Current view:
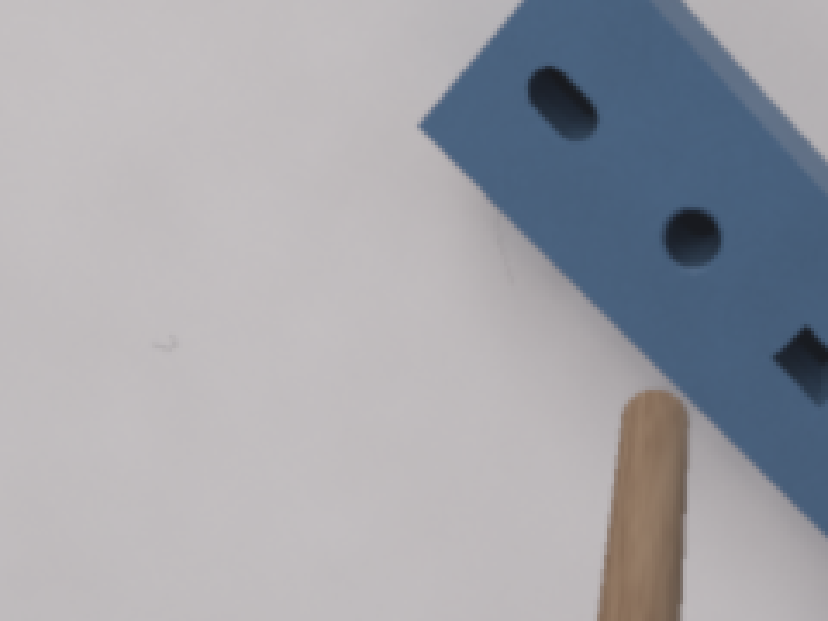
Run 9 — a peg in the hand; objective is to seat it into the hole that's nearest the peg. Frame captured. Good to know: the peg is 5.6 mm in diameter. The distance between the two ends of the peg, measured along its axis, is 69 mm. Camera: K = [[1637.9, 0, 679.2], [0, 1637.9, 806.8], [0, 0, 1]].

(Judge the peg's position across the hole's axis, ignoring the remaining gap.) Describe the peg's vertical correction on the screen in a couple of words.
Move it up
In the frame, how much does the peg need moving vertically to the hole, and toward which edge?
3.8 mm, toward the top edge
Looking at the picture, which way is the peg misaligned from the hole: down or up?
Down
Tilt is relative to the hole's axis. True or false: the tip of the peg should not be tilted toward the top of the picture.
True
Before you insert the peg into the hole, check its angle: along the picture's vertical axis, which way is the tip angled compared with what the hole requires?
Up
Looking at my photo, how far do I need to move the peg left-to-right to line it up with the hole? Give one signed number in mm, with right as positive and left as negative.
-0.8 mm
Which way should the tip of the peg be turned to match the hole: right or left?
Right
